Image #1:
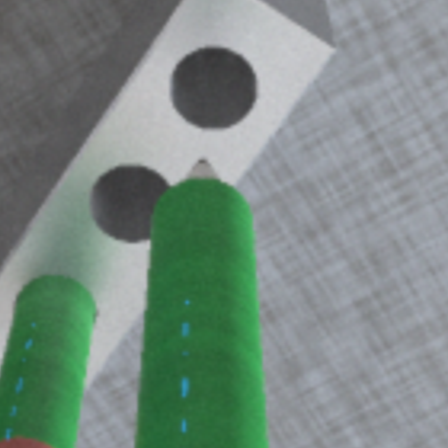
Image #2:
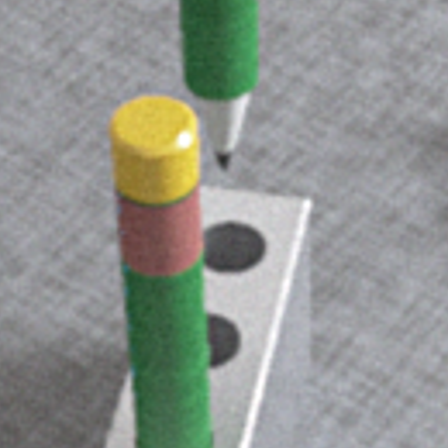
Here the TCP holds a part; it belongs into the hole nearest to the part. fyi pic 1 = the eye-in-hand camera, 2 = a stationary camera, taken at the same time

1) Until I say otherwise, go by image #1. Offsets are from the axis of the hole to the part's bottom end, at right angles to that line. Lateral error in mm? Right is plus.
-1.6 mm
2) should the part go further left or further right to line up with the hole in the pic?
further right
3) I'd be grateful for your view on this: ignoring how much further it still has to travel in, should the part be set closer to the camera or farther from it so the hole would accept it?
closer
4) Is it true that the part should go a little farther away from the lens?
No
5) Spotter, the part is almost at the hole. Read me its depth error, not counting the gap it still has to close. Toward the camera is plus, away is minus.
-2.8 mm
